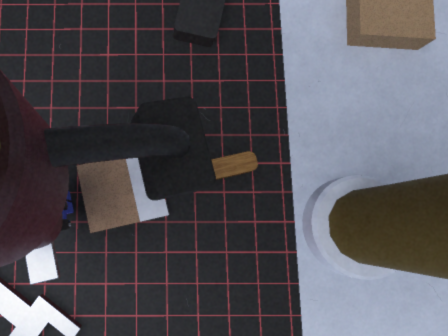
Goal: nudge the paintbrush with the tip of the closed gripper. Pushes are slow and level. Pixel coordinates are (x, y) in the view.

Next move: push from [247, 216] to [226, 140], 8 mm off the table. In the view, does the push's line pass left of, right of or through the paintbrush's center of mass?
Right of it

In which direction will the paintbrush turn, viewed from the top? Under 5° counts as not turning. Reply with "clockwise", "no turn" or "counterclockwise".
counterclockwise
